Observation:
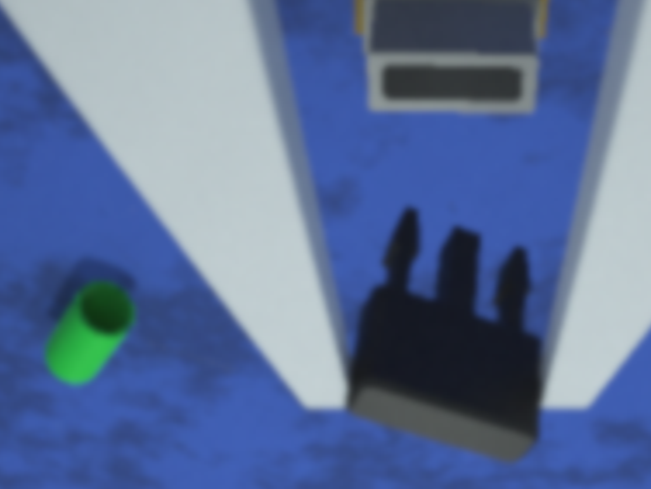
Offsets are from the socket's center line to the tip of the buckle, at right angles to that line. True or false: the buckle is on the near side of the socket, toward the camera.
False
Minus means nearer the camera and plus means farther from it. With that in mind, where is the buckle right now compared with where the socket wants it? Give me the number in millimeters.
+10.8 mm
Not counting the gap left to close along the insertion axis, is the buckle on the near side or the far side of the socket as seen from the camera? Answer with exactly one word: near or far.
far
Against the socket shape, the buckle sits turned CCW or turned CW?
CW
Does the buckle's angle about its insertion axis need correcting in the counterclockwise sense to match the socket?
Yes.
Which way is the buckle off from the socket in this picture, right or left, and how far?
Right, 1.1 mm
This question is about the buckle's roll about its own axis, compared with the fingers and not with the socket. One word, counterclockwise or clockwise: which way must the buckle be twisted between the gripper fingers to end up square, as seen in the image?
counterclockwise
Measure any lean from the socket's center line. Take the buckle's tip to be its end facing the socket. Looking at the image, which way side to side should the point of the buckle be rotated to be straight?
Left
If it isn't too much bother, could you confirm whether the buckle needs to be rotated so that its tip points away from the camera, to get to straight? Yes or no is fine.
Yes
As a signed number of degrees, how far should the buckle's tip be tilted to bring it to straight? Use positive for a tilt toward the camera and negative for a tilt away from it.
-2°
